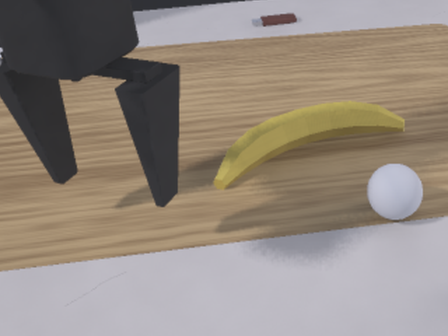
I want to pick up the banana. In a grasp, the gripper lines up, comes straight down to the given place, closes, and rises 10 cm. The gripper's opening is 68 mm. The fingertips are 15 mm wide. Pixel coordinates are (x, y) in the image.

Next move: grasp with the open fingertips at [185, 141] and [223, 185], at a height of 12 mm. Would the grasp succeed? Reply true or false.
false
